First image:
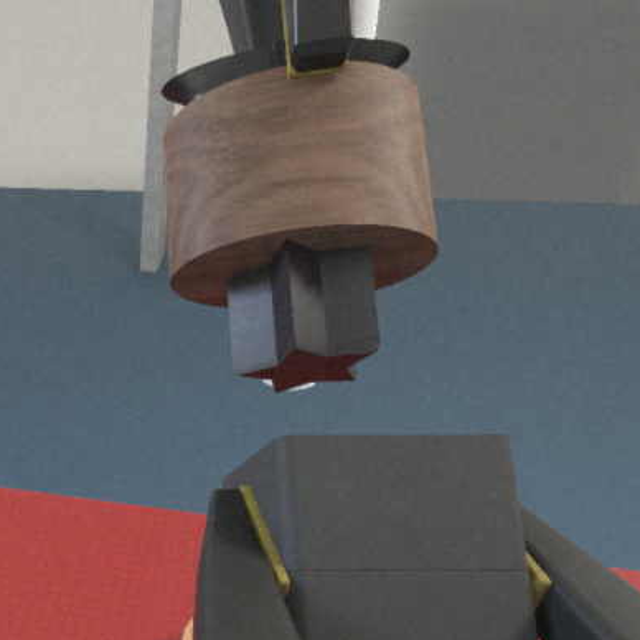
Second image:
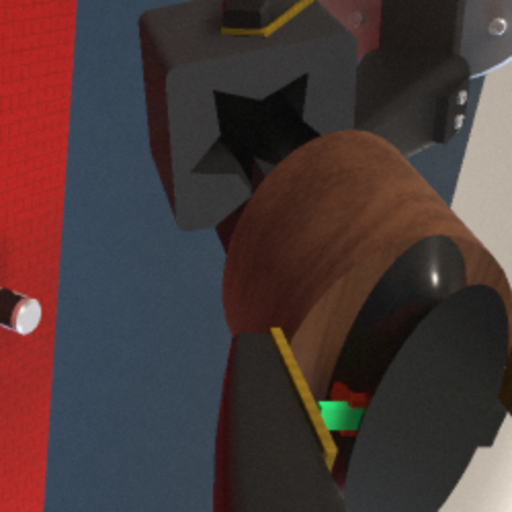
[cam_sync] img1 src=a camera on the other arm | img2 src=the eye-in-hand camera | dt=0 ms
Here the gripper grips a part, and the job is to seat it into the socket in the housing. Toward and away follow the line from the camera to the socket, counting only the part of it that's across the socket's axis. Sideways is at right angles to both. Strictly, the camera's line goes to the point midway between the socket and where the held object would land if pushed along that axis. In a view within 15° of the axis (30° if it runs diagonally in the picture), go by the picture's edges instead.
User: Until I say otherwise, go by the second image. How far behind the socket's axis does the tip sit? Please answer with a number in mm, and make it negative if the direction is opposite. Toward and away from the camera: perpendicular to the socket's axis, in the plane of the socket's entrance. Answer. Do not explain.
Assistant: 6
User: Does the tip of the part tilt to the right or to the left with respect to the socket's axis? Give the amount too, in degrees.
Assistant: 0 degrees
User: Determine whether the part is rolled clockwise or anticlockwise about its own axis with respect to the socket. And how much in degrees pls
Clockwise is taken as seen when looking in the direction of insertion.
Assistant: 11 degrees clockwise
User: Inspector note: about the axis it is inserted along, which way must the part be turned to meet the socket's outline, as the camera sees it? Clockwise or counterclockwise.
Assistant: counterclockwise
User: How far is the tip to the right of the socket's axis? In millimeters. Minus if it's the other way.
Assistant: -3
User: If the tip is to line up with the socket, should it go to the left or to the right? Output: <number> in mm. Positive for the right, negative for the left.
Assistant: 3
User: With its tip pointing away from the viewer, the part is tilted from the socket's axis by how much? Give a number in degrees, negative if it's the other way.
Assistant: 0
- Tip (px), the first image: [306, 371]
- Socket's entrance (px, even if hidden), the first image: [347, 461]
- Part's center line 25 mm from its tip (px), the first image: [298, 268]
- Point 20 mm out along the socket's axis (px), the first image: [339, 374]
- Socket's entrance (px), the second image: [261, 139]
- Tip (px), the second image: [284, 206]
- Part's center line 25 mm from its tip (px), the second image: [318, 264]
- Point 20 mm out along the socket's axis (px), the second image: [284, 176]
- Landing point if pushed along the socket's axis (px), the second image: [260, 165]
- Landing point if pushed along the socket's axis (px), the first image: [314, 462]
